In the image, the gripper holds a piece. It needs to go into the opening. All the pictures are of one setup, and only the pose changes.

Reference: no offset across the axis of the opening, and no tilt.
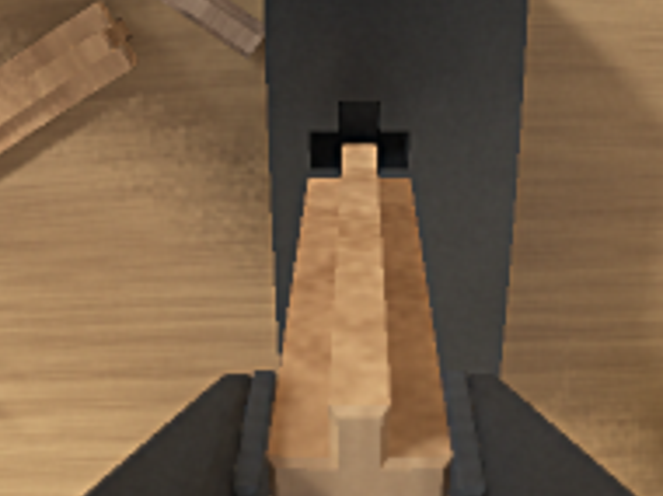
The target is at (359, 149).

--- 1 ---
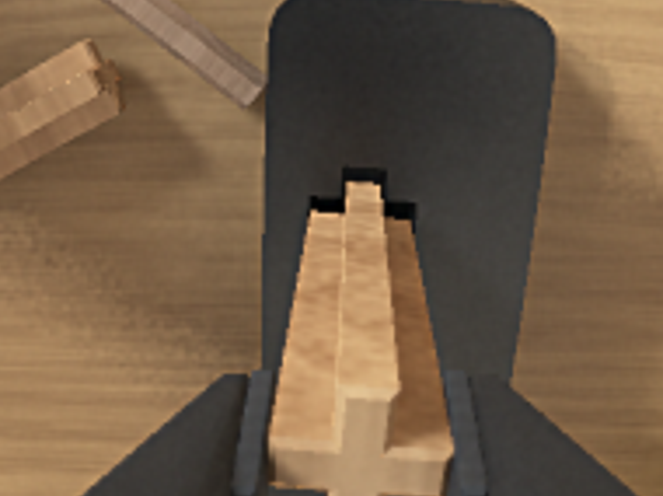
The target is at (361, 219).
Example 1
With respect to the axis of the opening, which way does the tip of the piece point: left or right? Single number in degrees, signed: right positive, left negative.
0.1

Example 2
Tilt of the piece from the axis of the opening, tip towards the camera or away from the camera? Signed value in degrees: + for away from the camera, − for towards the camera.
3.2

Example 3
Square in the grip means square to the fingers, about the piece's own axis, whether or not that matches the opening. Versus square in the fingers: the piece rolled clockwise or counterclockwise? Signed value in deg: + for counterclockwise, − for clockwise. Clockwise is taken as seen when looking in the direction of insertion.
-5.5

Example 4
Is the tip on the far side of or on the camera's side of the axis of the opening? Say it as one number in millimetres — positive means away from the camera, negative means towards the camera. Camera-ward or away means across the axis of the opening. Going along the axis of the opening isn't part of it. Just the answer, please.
-0.1

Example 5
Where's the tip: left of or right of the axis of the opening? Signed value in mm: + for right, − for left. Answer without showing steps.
-0.5

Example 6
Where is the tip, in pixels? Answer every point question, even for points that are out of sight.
(358, 229)

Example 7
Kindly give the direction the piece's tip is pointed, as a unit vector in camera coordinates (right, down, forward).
[0.00, -0.43, 0.90]

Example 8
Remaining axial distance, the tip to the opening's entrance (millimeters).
5.1 mm

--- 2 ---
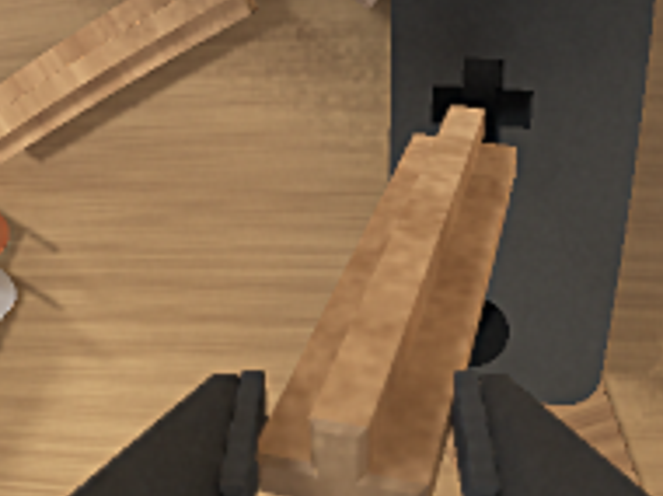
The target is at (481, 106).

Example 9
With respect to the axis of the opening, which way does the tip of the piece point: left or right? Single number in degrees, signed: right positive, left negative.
8.7

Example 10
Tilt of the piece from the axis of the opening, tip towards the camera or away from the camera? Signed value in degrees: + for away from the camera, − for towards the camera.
-3.3

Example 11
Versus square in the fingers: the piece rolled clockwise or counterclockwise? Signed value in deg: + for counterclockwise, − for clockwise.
-0.4

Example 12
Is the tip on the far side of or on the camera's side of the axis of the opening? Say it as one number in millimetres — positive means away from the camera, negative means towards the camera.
-0.4

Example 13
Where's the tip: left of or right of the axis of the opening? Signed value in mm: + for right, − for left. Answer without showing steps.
-2.9

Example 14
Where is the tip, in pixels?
(465, 153)

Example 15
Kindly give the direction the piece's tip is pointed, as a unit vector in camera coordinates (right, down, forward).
[0.25, -0.61, 0.76]

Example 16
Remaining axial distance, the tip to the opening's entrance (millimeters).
24.2 mm

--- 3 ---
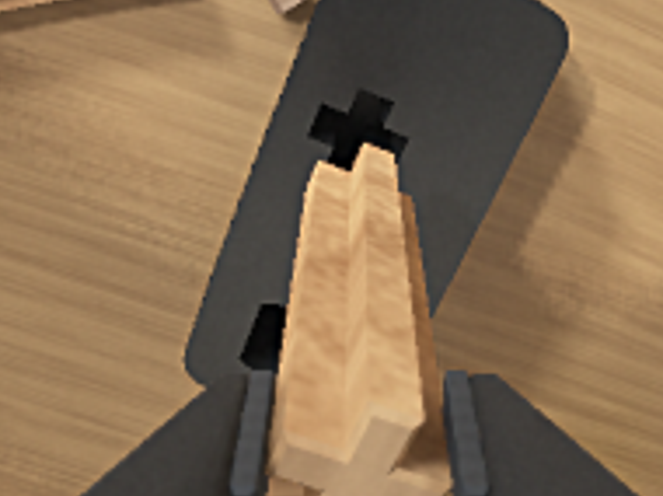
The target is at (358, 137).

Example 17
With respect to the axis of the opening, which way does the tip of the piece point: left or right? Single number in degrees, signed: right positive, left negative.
0.0

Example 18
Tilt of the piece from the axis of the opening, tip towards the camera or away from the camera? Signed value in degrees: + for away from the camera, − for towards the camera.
0.0

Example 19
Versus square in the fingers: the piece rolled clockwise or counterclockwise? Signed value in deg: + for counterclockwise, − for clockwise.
-22.6

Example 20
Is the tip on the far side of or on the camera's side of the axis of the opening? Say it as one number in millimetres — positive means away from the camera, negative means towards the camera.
0.0

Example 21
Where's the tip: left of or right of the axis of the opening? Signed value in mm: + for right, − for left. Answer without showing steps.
0.2

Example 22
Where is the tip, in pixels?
(359, 191)

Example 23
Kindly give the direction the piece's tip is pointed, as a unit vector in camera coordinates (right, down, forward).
[0.00, -0.52, 0.85]

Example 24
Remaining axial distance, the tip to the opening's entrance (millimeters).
29.0 mm

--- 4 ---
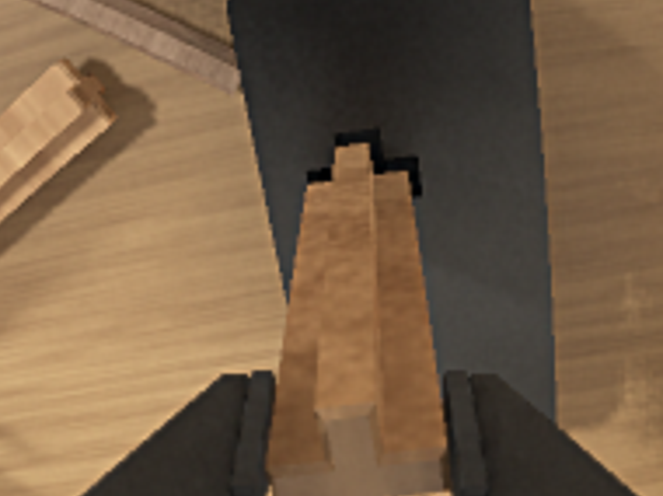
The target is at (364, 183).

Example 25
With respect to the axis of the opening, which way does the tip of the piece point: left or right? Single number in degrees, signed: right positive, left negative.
0.0

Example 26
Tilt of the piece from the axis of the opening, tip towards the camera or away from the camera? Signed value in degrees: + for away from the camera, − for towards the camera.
-0.1

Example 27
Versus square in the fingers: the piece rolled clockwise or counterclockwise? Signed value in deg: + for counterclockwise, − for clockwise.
8.5

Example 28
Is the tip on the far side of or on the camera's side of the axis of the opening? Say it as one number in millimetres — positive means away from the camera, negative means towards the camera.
0.2

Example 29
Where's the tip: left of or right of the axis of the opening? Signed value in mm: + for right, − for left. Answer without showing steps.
-0.8

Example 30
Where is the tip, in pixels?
(359, 191)

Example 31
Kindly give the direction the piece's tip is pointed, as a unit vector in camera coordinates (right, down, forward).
[0.00, -0.52, 0.85]

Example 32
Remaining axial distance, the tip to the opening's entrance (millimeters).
2.7 mm

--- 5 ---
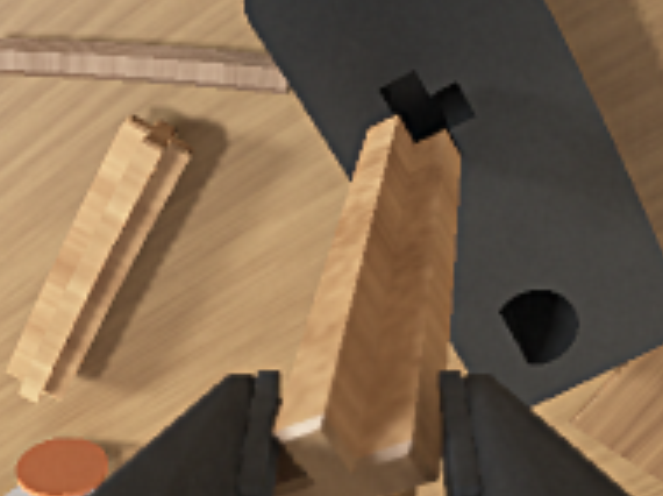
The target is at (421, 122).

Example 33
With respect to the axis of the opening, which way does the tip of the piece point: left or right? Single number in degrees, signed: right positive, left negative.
7.9

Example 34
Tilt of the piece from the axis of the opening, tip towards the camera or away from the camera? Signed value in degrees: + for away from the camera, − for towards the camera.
-3.2

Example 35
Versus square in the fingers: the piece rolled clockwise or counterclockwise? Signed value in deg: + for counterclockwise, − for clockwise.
29.6

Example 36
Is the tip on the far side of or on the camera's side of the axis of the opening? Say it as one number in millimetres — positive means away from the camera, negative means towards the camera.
0.3

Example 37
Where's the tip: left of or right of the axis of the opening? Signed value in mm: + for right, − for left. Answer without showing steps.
-3.4

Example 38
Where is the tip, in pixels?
(408, 162)

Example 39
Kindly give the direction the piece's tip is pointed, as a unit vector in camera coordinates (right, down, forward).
[0.12, -0.59, 0.80]

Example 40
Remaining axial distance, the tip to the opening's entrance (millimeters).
19.1 mm

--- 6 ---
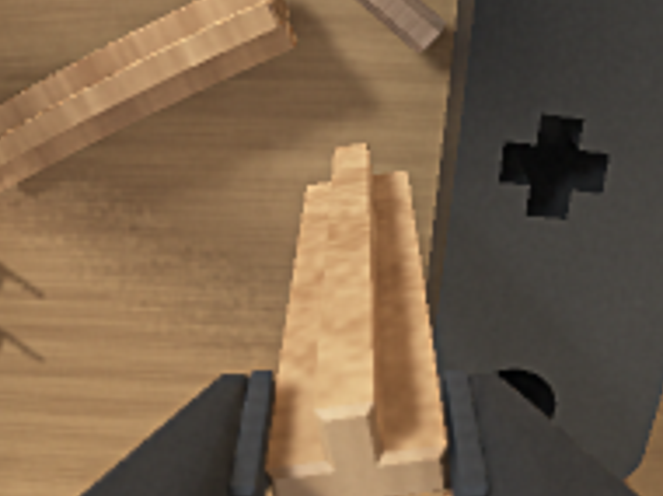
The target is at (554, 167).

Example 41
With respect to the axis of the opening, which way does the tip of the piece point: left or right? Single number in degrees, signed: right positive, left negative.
-2.1

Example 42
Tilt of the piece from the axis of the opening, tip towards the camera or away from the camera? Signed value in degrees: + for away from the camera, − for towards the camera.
-0.8

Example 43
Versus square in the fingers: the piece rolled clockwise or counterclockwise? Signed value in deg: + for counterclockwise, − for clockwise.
9.6

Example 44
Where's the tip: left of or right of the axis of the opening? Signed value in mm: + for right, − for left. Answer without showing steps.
-30.8

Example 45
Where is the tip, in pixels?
(359, 191)

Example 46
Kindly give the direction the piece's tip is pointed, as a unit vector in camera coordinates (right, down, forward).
[0.00, -0.52, 0.85]

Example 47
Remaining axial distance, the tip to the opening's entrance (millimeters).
7.3 mm

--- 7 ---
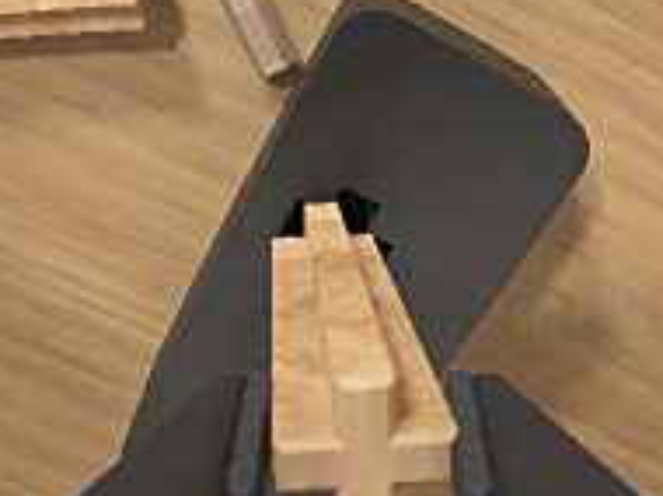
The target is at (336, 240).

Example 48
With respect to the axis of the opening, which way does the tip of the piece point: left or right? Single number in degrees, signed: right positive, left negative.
-4.5

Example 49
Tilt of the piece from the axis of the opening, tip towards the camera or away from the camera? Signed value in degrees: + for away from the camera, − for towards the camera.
9.8

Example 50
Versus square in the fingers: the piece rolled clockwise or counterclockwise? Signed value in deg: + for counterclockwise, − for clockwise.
1.1

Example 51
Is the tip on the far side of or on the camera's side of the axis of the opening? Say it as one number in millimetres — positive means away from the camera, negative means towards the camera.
0.3

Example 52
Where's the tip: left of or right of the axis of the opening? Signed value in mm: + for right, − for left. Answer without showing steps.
-2.1

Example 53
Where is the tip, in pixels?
(321, 250)

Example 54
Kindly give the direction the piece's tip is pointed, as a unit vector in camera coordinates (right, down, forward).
[-0.09, -0.38, 0.92]

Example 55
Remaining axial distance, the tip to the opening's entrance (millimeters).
3.8 mm
